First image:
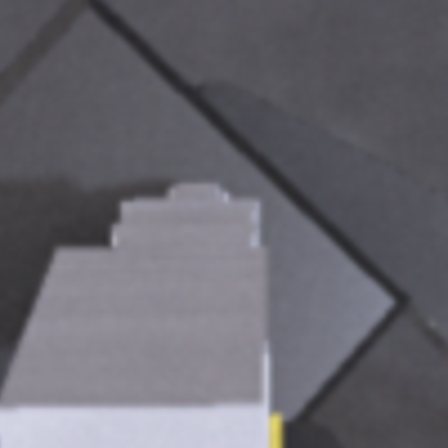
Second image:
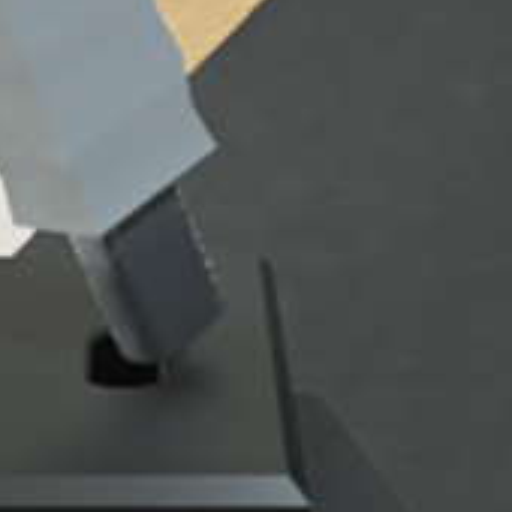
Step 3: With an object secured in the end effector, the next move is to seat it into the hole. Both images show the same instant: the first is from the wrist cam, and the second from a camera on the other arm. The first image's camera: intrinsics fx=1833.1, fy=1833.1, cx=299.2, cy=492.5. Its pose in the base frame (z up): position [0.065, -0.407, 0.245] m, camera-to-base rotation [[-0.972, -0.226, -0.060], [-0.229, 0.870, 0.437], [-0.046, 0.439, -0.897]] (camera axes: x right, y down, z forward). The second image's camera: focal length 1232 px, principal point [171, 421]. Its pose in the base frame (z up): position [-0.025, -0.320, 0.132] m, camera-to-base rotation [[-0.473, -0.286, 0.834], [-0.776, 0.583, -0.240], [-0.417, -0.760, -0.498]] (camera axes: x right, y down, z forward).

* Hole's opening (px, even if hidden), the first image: [162, 272]
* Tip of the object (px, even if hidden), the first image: [197, 235]
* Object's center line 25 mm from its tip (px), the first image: [186, 318]
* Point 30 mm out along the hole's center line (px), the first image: [228, 279]
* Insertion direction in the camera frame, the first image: [-0.24, -0.13, 0.96]
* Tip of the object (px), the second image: [175, 331]
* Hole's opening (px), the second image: [124, 356]
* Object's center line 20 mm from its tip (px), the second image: [90, 129]
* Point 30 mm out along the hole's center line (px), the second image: [116, 17]
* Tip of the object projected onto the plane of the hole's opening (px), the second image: [175, 354]
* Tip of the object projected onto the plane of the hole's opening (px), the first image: [192, 235]
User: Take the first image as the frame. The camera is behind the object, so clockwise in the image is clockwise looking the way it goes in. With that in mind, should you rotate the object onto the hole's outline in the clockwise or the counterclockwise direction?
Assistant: Rotate it in the counterclockwise direction.
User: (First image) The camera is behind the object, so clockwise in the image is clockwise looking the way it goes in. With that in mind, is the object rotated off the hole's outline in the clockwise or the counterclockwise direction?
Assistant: It's rotated off in the clockwise direction.
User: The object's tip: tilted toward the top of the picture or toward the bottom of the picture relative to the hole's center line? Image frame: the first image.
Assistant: Up
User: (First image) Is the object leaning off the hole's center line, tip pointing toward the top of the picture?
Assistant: Yes
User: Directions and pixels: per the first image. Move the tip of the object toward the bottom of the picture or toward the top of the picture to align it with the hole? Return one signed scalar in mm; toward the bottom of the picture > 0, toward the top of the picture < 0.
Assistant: +3.5
